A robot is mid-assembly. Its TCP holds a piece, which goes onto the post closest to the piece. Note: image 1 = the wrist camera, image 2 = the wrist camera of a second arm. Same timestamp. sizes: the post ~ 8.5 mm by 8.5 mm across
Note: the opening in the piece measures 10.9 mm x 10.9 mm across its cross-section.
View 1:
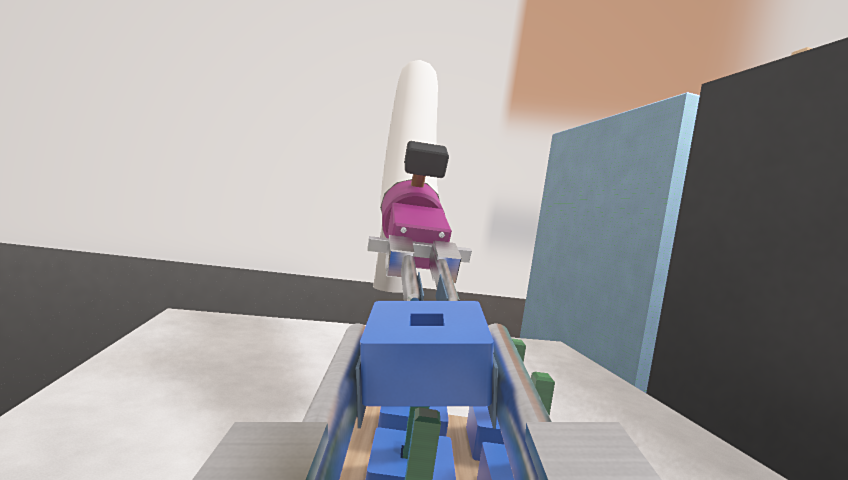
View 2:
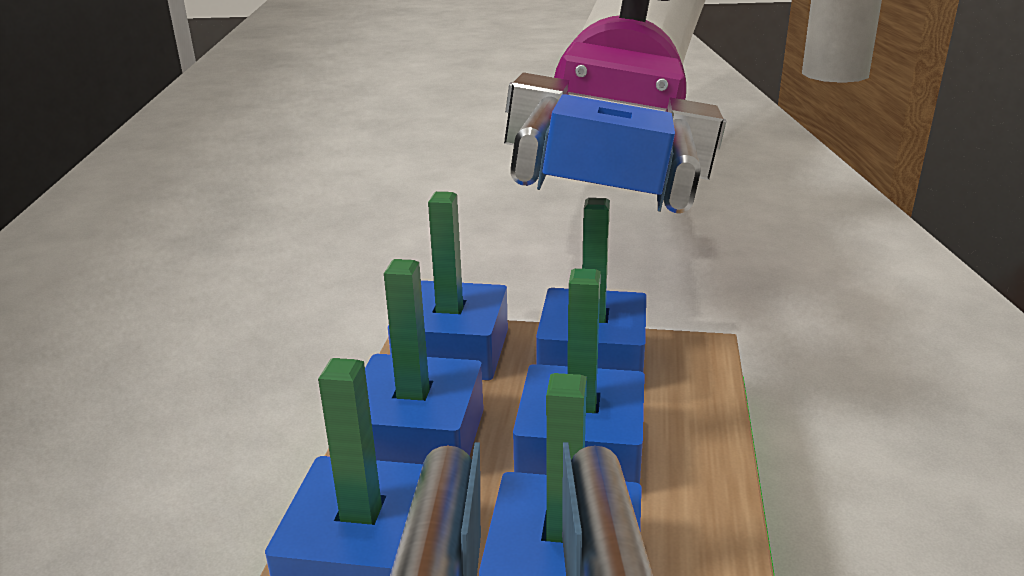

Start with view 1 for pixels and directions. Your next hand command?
Tilt the piece's top 7.8° right and 7.4° away from the camera, pivoting on its leading end. Shift the piece 2.3 mm right and 1.7 mm toward the camera. Then guide it straight on.
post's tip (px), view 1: [428, 412]
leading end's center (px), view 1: [426, 374]
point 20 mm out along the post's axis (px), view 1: [437, 353]
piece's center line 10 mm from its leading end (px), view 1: [426, 346]
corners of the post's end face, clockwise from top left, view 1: [419, 407], [436, 409], [437, 418], [419, 415]
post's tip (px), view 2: [597, 201]
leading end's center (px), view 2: [604, 170]
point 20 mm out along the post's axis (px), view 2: [598, 144]
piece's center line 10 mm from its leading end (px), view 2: [609, 140]
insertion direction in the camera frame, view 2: [0.01, 0.88, 0.47]
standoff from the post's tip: 11.7 mm
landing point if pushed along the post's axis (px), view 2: [603, 203]
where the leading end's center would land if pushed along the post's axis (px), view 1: [421, 409]
